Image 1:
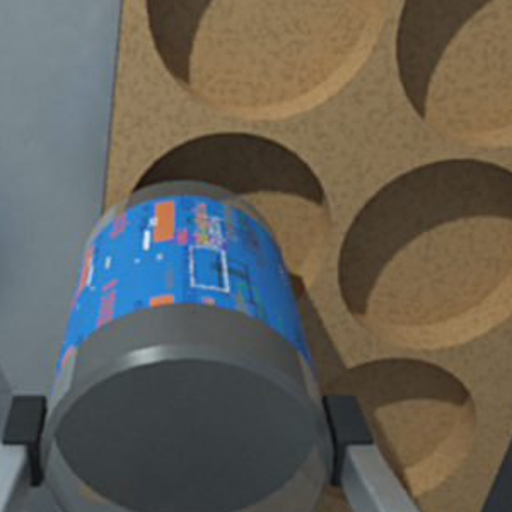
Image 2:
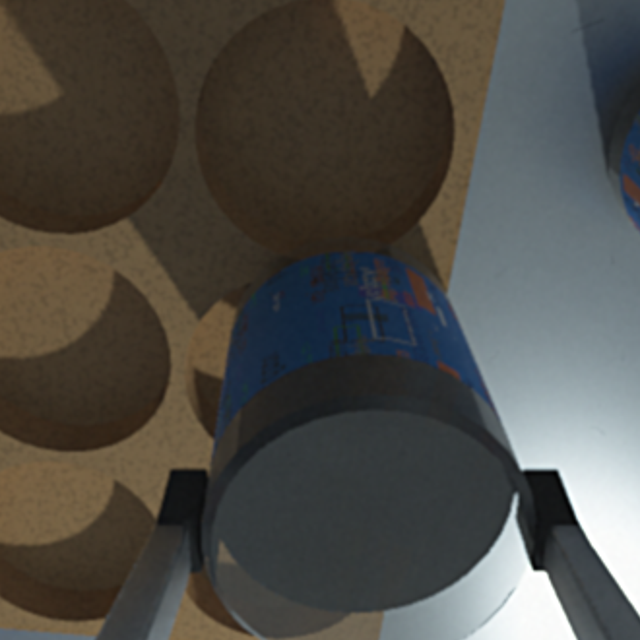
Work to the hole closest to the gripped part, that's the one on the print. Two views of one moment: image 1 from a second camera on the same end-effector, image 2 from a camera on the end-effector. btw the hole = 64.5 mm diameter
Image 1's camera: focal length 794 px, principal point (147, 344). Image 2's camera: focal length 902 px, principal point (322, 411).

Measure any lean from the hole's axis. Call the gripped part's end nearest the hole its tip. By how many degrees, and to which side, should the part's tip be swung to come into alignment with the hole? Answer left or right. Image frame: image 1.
2 degrees, left

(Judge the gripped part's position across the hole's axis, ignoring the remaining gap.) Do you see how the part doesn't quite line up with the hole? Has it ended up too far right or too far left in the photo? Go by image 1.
It's ended up too far left.

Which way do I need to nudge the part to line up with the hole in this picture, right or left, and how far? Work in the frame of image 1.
Right, 15 mm

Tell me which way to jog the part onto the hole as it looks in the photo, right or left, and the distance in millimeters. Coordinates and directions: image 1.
Right, 15 millimeters

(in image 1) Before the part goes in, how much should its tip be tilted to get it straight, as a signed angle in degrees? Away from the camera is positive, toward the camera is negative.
+2°

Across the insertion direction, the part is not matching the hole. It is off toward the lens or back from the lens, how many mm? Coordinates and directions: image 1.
Back from the lens, 10 mm.
